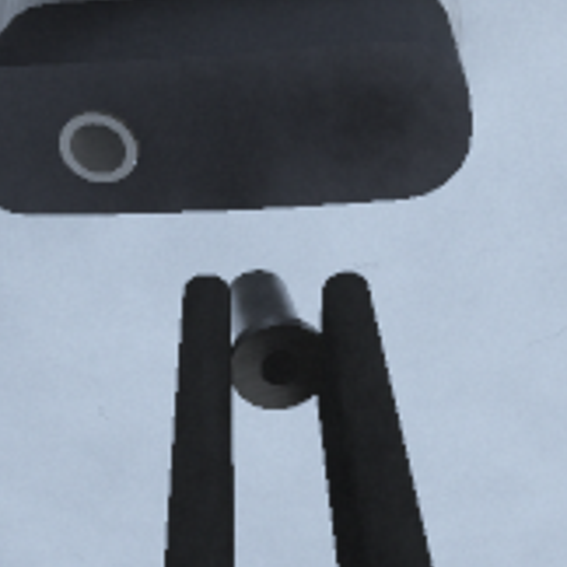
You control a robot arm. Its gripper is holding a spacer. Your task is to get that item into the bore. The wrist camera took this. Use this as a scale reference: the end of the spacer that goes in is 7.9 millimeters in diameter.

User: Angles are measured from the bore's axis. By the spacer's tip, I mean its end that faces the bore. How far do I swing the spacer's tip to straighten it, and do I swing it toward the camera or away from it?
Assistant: 17°, toward the camera

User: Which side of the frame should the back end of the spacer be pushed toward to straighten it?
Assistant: Left

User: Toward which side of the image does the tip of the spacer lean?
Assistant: Left

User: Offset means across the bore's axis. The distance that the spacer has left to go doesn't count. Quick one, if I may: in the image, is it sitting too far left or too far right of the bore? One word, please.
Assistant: right

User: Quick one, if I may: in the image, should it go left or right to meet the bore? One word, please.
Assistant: left
